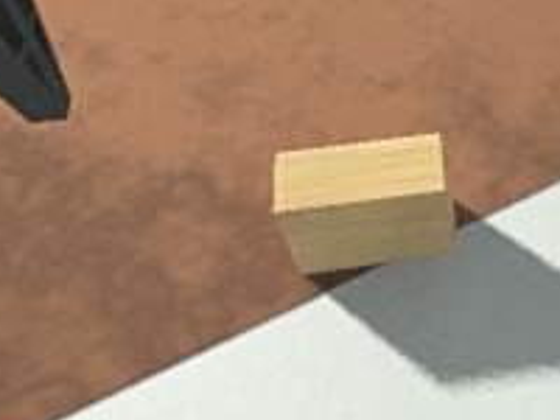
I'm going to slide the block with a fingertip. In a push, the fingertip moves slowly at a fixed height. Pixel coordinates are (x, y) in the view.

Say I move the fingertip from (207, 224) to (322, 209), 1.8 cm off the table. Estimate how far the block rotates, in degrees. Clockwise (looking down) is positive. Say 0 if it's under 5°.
0
